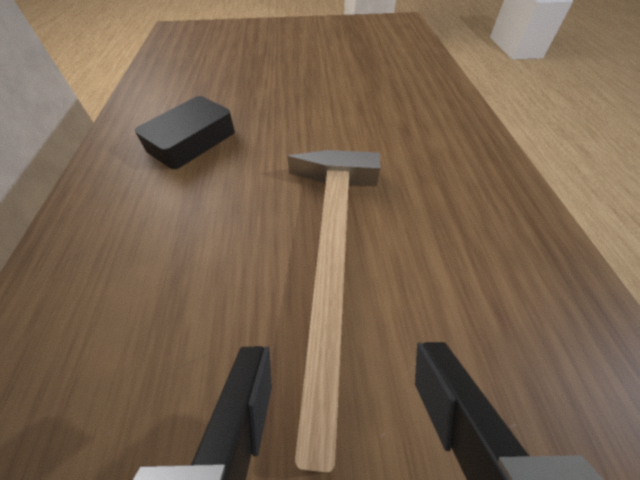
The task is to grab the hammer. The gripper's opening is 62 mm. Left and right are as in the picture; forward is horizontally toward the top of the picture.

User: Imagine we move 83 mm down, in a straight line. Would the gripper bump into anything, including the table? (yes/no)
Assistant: yes

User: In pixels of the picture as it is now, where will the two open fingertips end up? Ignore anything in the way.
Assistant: (287, 402) and (384, 400)

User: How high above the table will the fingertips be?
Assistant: 1 mm

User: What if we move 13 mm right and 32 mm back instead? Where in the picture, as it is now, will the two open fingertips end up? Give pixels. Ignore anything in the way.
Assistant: (297, 459) and (466, 455)

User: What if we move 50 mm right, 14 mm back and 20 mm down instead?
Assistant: (384, 411) and (521, 407)

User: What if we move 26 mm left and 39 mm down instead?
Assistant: (231, 387) and (348, 384)

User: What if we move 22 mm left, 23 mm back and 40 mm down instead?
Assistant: (231, 438) and (358, 435)

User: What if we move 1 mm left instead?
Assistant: (267, 368) and (412, 364)

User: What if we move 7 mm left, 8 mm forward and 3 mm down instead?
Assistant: (258, 349) and (395, 346)

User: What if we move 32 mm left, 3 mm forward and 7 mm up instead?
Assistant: (191, 356) and (340, 352)

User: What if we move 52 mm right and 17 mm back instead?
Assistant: (397, 411) and (554, 407)
